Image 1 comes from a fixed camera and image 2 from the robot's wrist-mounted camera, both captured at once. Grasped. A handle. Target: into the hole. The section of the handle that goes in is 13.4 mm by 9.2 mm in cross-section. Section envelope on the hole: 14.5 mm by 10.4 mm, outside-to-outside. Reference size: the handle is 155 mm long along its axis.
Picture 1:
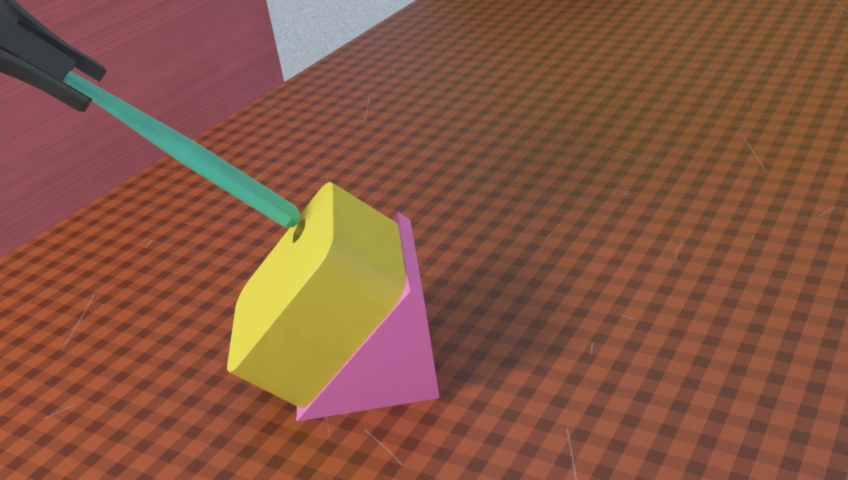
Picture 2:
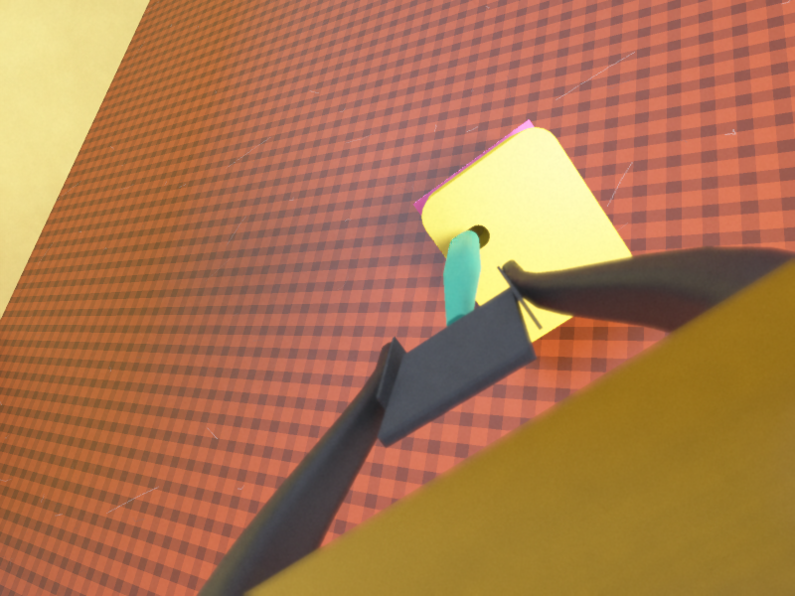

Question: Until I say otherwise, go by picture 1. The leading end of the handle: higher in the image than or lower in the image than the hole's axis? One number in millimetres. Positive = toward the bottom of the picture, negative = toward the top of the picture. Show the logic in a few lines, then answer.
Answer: Leading end at (296, 220), hole at (299, 230)
Gap along the axis ≈ 2.5 mm
Pushed straight in, it lands at (301, 223)
Its miss has a component of 7.4 px toward the top of the picture
Scale that way ≈ 2.2 px/mm
Offset = 7.4 / 2.2 = 3.4 mm
Answer: -3.4
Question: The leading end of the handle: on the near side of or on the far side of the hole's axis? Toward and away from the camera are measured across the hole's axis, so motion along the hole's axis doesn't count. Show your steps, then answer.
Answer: Leading end at (296, 220), hole at (299, 230)
Gap along the axis ≈ 2.5 mm
Pushed straight in, it lands at (301, 223)
Its miss has a component of 1.7 px to the far side
Scale that way ≈ 0.57 px/mm
Offset = 1.7 / 0.57 = 3.0 mm
Answer: far side
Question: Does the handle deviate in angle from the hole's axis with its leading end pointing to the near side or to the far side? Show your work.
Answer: If it were straight, the handle would be seen about 75° from end-on
It's seen about 78° from end-on
Its rear end leans 78 - 75 = 3° to the far side, so its leading end points to the near side
Answer: near side
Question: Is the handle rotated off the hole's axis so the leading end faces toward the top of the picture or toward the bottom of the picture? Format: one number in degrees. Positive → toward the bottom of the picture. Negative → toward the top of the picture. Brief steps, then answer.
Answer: Leading end at (296, 220)
50 mm back along its center line: (201, 160)
If it were straight, that would be at (200, 163)
The difference has a component of 2.9 px toward the top of the picture
At about 2.29 px/mm, that's 2.9 / 2.29 = 1.3 mm
Its rear end leans asin(1.3 / 50) = 1° that way, so its leading end points toward the bottom of the picture
Answer: 1
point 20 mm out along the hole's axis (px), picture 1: (261, 208)
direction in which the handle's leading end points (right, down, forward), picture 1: [0.79, 0.52, 0.33]
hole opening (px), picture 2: (474, 239)
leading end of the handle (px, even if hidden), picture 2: (464, 242)
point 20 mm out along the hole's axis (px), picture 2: (476, 245)
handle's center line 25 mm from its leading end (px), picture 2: (463, 253)
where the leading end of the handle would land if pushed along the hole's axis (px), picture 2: (463, 241)
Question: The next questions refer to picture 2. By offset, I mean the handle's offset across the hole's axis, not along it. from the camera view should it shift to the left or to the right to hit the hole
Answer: to the right
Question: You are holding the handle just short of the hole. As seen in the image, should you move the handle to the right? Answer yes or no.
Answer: Yes
